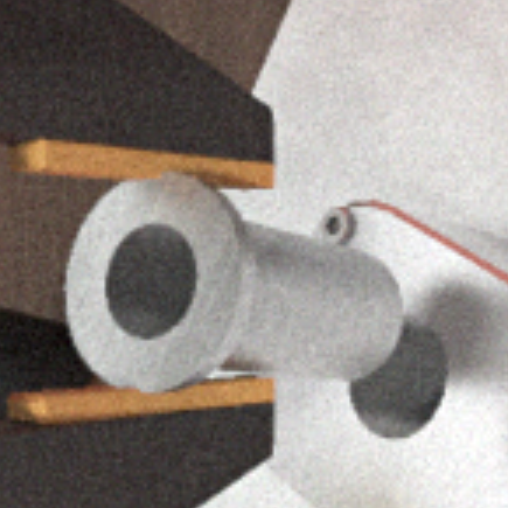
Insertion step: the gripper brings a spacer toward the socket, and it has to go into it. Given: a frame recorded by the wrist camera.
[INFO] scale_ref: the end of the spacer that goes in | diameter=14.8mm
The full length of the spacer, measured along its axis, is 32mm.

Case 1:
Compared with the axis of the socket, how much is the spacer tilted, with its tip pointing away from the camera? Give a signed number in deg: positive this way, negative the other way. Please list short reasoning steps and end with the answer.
If it were straight, the spacer would be seen about 42° from end-on
It's seen about 33° from end-on
Its tail end leans 42 - 33 = 9° closer to the camera, so its tip points farther from the camera
Final answer: 9
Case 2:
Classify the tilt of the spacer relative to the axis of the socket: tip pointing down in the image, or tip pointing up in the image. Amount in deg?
0°
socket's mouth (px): (396, 376)
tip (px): (346, 315)
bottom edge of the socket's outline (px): (387, 439)
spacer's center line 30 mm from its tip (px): (167, 283)
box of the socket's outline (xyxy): [348, 312, 447, 439]
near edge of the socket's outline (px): (446, 383)
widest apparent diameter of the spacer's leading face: 132 px
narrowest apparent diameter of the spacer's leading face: 111 px
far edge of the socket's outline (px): (348, 368)
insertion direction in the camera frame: [0.56, 0.13, 0.82]
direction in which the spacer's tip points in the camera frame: [0.43, 0.12, 0.90]
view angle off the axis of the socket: 39°
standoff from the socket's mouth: 9.6 mm
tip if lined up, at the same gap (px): (342, 370)
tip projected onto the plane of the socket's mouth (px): (399, 323)
